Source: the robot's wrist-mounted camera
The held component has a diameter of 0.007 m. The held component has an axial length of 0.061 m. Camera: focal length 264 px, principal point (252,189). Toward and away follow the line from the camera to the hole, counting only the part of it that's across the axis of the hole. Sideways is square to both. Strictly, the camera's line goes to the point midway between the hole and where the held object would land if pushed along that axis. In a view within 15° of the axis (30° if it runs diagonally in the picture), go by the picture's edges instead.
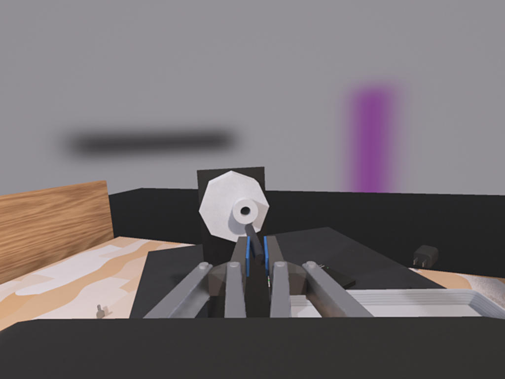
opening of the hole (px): (245,211)
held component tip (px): (248,228)
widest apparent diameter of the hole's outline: 11 px
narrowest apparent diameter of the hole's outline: 10 px
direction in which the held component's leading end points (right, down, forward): [-0.12, -0.16, 0.98]
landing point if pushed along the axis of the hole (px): (245,219)
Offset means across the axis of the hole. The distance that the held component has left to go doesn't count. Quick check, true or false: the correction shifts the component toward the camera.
True
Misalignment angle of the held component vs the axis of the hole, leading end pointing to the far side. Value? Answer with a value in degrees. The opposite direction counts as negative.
0
